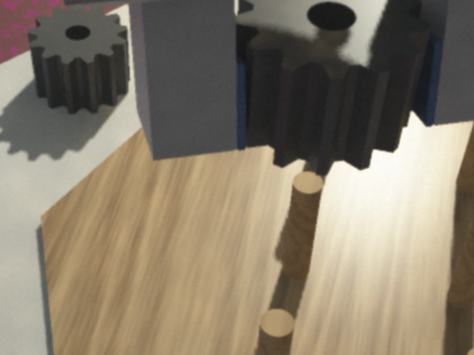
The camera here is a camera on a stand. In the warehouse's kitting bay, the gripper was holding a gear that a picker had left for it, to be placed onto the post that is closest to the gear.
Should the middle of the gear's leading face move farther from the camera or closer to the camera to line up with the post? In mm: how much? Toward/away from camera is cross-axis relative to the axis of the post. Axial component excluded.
3 mm closer

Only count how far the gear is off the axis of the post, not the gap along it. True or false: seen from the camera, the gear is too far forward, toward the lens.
False

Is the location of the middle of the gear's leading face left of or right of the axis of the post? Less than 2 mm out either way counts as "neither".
right

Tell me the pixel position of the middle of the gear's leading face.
(318, 113)

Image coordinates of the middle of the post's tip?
(277, 322)

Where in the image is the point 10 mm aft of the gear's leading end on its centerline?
(324, 66)

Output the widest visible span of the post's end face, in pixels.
35

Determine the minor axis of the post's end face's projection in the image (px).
27

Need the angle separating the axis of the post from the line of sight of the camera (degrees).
38

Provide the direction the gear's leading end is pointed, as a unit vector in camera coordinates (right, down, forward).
[-0.02, 0.63, 0.78]

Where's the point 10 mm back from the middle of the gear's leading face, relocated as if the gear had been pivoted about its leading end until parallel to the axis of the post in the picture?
(324, 66)

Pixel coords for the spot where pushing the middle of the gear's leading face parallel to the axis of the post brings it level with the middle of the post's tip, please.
(289, 313)
